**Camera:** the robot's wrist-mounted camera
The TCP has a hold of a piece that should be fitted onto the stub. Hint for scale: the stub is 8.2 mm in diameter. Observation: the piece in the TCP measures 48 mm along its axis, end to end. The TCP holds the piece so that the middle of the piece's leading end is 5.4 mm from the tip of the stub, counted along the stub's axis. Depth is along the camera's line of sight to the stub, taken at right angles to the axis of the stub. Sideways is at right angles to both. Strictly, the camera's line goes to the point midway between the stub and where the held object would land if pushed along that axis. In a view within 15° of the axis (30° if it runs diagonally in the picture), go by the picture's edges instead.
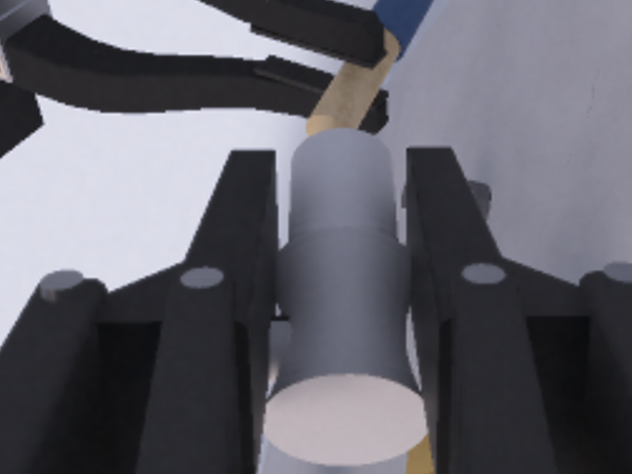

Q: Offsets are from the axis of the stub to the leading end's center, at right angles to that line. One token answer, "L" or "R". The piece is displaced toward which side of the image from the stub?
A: R

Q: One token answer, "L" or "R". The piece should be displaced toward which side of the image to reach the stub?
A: L

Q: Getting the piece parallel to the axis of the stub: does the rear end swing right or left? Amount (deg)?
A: Left, 20.4°

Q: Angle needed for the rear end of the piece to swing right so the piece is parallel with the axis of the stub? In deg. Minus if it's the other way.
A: -20.4

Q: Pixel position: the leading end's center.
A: (341, 164)

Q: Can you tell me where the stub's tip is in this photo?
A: (327, 133)

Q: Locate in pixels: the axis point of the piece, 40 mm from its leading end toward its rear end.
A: (345, 369)

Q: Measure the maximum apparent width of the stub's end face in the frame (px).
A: 47 px

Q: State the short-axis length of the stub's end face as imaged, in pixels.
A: 32 px

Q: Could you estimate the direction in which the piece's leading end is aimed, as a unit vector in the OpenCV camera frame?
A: [-0.01, -0.67, 0.75]

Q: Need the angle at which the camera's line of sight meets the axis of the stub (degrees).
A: 46.8°

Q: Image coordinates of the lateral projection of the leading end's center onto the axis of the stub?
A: (315, 153)

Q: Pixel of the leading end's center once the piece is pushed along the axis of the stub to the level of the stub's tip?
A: (353, 143)

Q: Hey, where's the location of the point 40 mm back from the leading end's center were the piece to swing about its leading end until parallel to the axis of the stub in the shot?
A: (238, 350)
